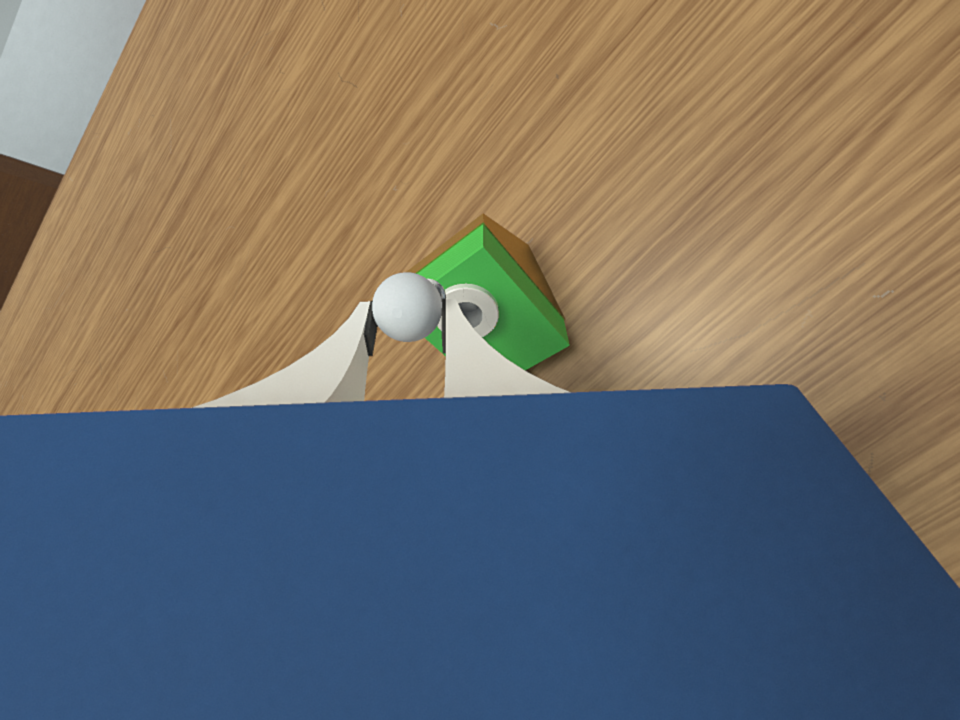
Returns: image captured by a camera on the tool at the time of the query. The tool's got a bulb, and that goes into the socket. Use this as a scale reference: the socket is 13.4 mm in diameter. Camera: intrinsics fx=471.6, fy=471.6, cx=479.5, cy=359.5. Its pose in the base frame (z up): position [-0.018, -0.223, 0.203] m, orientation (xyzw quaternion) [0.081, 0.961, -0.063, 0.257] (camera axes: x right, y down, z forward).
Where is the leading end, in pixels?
(429, 296)
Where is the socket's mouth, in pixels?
(466, 315)
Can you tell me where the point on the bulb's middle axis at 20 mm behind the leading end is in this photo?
(412, 305)
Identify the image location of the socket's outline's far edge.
(464, 329)
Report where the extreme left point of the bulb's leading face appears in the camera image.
(412, 294)
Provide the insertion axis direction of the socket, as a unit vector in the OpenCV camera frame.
[0.00, -0.66, 0.75]
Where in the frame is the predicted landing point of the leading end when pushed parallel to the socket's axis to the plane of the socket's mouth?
(434, 262)
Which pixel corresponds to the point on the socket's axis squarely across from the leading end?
(464, 351)
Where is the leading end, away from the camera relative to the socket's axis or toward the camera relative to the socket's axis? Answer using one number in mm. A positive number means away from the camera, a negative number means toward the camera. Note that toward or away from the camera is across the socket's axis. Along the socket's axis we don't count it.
-23
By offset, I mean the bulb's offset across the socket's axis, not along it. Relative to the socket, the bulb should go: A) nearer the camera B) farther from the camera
B
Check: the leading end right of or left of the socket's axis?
Left
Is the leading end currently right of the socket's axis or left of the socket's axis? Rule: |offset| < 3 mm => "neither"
Left
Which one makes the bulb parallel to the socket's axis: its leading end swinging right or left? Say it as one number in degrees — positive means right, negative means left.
-11.0
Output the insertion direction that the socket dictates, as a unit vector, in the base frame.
[0.24, -0.77, -0.59]
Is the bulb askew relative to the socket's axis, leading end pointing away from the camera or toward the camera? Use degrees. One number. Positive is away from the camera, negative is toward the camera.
25.8
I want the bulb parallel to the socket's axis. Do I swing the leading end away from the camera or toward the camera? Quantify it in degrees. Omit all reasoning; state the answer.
25.8° toward
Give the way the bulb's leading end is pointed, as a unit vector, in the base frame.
[0.29, -0.39, -0.87]
